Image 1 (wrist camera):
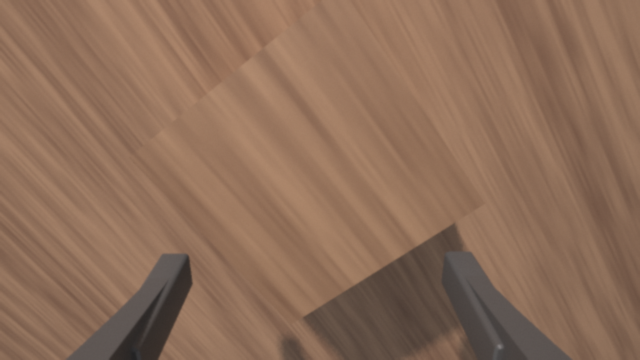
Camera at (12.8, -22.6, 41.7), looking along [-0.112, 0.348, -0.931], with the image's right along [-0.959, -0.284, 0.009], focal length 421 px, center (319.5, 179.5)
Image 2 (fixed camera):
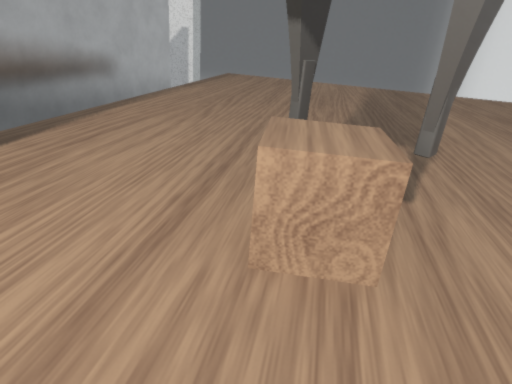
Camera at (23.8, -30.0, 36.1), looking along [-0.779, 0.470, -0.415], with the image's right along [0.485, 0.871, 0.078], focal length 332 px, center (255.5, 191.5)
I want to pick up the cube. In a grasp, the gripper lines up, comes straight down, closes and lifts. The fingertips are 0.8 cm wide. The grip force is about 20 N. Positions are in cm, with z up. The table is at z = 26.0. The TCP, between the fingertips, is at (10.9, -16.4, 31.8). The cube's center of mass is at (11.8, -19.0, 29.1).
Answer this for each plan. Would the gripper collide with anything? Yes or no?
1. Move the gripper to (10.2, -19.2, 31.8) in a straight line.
Yes
